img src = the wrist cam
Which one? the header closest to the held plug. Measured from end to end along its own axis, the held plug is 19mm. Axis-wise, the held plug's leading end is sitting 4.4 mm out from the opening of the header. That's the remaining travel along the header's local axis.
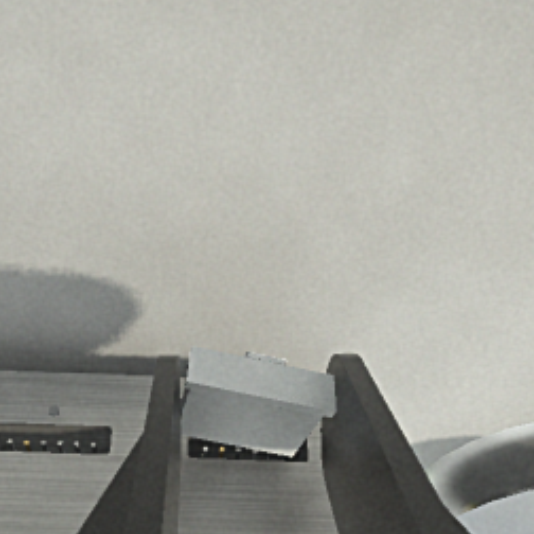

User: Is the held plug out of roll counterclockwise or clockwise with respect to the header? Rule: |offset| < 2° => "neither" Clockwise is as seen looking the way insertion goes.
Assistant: clockwise
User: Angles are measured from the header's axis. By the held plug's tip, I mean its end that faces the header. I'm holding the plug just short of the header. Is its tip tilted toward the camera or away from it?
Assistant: Away from the camera.
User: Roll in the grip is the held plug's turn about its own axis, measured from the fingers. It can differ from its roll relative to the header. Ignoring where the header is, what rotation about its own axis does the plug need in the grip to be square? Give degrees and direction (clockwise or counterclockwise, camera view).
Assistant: 8° counterclockwise
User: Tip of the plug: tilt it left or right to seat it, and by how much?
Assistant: Right by 8°
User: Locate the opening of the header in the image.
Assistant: [247, 445]
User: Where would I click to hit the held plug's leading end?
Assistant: [235, 431]
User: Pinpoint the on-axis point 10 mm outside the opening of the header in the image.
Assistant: [255, 412]
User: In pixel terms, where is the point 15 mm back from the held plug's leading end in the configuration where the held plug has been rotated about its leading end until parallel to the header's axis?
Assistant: [246, 376]
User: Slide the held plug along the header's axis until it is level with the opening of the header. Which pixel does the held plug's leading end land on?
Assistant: [233, 445]
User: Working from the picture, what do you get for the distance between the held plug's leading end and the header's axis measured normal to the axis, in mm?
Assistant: 2.7 mm
